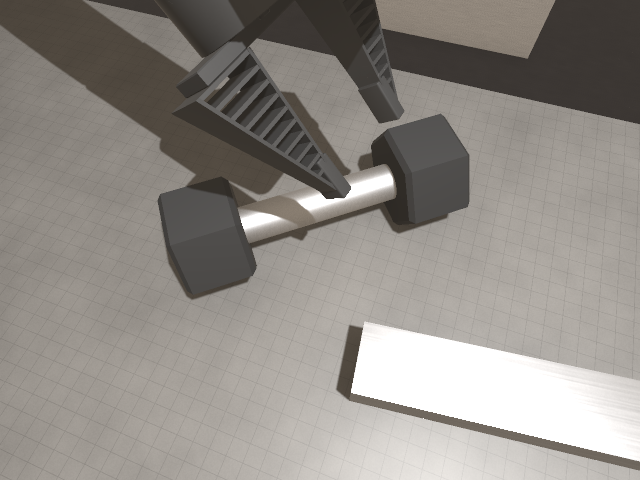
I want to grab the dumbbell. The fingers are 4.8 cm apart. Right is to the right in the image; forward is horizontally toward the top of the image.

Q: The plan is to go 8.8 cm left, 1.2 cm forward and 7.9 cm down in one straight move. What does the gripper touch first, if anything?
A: The dumbbell
